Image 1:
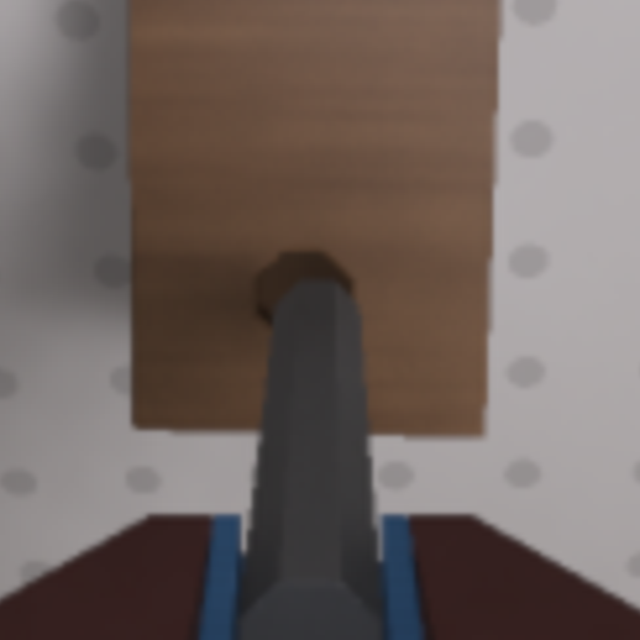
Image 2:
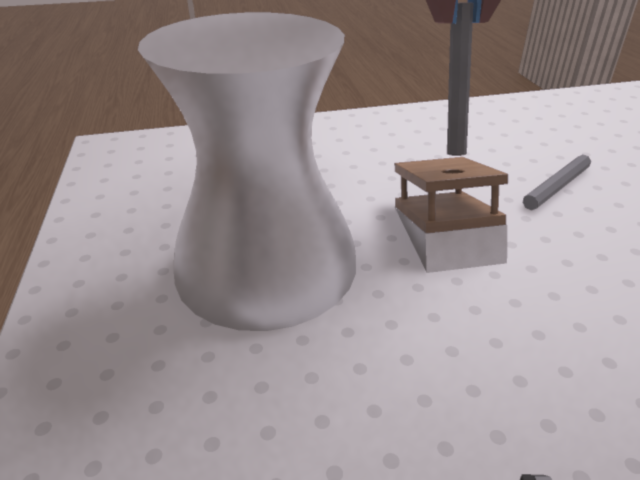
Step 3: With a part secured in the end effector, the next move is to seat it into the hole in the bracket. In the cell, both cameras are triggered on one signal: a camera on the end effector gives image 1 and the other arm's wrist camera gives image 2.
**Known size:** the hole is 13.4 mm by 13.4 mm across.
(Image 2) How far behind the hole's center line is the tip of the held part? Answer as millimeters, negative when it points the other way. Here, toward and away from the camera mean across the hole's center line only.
1
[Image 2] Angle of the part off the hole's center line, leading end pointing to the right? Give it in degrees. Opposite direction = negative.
-1
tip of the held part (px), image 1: [317, 320]
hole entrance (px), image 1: [303, 298]
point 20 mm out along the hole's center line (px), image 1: [298, 340]
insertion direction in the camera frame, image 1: [0.03, -0.18, 0.98]
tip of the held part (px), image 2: [456, 154]
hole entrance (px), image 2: [452, 171]
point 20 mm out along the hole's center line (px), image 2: [453, 139]
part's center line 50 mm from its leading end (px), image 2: [459, 71]
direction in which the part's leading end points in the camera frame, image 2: [0.04, 0.95, 0.31]
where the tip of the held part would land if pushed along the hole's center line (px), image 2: [456, 170]
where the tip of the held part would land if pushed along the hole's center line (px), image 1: [319, 299]
